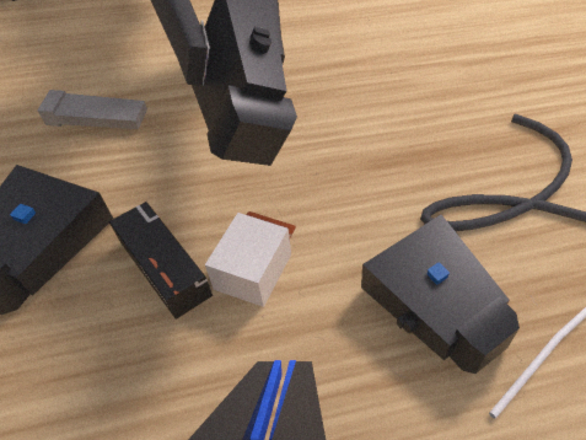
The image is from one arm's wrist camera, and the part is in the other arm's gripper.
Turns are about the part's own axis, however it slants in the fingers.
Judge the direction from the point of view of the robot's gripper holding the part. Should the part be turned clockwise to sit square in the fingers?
yes
